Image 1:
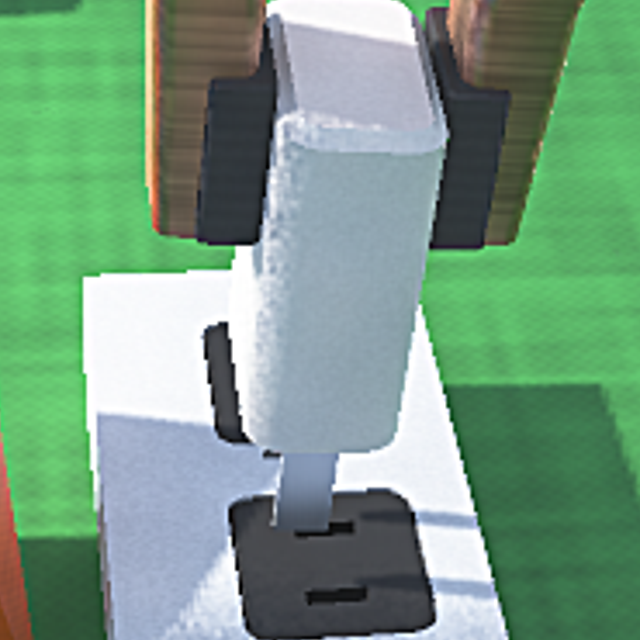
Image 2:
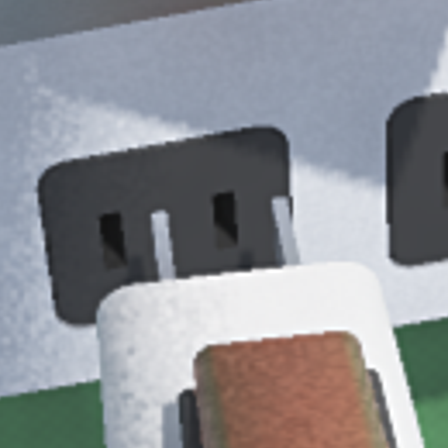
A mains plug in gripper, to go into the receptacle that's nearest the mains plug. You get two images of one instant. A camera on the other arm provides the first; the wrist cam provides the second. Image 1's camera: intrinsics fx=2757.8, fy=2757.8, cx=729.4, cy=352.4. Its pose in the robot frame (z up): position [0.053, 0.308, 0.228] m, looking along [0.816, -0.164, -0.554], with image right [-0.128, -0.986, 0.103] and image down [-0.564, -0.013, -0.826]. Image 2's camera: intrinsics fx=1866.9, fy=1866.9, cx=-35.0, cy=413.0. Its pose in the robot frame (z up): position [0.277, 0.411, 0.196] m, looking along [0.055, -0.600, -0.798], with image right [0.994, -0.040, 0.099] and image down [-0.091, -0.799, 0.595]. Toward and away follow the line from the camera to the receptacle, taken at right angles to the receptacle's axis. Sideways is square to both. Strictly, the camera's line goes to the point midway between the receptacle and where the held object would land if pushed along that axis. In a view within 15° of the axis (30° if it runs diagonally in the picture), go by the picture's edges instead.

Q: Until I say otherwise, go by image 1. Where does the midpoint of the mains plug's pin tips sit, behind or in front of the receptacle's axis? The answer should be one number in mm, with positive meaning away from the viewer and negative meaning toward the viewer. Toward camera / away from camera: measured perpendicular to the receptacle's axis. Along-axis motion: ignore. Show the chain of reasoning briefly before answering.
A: Image 1: tip at [293, 492], receptacle at [331, 562]
Image 2: tip at [220, 227], receptacle at [169, 230]
Let g be the gap along the axis, d the offset away from image 1's camera, and s the offset to the right in image 1
s ≈ -4.6 mm
In image 1 it looks 8.2 mm out along the axis: 0.78 g + 0.62 d + 0.01 s = 8.2
In image 2 it looks 5.2 mm across the axis (right is positive): 0.94 d - 0.33 s = 5.2
Solving: g = 7.5 mm, d = 3.9 mm
Answer: 3.9
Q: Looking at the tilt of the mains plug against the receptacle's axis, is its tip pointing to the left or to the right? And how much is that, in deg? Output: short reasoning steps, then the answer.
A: Tip at [293, 492]
50 mm back along its center line: [342, 152]
If it were straight, that would be at [301, 124]
The difference has a component of 41.8 px to the right
At about 9.37 px/mm, that's 41.8 / 9.37 = 4.5 mm
Its back end leans asin(4.5 / 50) = 5° that way, so its tip points to the left
Answer: 5 degrees left
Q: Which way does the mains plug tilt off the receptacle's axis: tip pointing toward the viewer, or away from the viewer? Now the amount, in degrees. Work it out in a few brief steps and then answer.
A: If it were straight, the mains plug would be seen about 53° from end-on
It's seen about 47° from end-on
Its back end leans 53 - 47 = 6° toward the viewer, so its tip points away from the viewer
Answer: 6 degrees away
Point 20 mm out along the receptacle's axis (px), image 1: [335, 425]
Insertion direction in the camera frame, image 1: [-0.10, 0.83, 0.55]
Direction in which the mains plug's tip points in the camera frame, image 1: [-0.20, 0.76, 0.62]
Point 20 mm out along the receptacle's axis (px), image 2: [205, 331]
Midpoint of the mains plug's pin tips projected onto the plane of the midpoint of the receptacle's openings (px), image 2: [206, 192]
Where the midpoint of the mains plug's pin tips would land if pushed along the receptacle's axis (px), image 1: [292, 541]
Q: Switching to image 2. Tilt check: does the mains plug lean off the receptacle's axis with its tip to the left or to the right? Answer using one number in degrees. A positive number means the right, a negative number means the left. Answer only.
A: 7
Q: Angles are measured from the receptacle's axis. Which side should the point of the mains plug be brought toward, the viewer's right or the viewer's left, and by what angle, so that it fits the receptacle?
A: The viewer's left, 7°
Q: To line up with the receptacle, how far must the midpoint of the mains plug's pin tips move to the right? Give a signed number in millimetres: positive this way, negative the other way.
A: -5.3
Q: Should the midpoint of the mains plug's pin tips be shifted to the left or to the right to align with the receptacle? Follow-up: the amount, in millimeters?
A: 5.3 mm left
